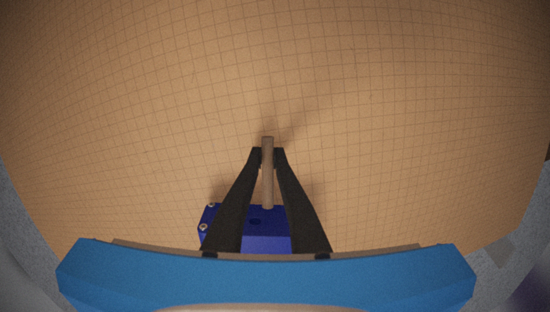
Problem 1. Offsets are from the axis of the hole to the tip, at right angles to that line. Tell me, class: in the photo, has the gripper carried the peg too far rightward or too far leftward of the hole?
It has carried it too far rightward.

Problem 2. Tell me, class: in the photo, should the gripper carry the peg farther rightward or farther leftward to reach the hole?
It should carry it farther leftward.

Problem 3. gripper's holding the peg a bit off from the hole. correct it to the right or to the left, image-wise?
to the left

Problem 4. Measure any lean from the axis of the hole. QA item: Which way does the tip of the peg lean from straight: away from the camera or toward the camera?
The tip leans 10° toward the camera.

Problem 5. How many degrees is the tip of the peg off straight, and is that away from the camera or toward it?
10°, toward the camera

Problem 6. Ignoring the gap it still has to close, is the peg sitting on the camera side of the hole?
No

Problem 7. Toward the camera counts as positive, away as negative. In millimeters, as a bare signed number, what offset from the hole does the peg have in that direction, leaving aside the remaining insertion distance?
-5.0
